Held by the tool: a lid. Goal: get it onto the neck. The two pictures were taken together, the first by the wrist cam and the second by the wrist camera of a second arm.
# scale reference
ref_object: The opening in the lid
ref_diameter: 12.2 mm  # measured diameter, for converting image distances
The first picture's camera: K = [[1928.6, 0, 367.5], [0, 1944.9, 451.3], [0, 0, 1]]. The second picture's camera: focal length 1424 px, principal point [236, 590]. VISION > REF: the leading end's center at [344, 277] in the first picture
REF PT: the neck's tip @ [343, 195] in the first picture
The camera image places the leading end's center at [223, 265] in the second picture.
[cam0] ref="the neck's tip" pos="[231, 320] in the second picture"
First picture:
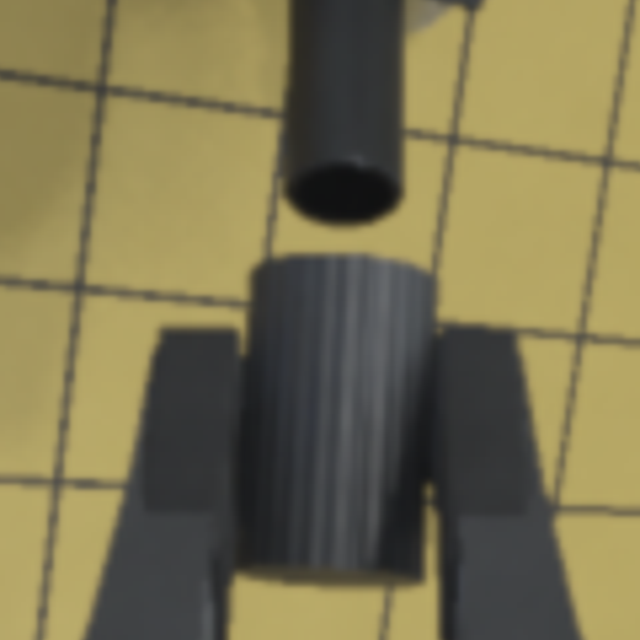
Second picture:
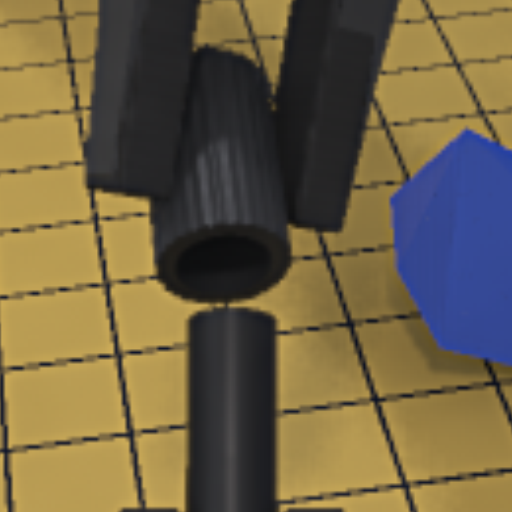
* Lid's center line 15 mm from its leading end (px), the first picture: [335, 443]
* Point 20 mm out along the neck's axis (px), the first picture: [341, 392]
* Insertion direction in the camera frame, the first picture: [0.00, -0.89, 0.45]
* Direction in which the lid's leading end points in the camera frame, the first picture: [0.05, -0.98, 0.17]
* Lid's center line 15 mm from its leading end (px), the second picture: [212, 167]
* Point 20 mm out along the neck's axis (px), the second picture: [231, 162]
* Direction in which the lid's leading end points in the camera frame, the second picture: [0.10, 0.92, -0.38]
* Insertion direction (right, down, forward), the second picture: [0.00, 0.99, -0.11]
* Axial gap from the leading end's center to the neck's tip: 7.4 mm
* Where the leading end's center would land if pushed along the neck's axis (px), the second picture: [223, 323]
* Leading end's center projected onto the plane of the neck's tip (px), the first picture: [345, 207]
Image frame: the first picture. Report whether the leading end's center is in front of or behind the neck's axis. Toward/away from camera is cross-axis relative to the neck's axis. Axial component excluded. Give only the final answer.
Behind
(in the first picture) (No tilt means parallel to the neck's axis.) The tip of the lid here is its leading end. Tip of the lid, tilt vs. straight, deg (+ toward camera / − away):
17°
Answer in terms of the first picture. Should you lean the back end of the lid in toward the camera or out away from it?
toward
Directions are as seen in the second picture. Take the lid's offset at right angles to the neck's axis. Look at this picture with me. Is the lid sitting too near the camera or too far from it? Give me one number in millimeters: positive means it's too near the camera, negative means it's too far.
-1.6 mm
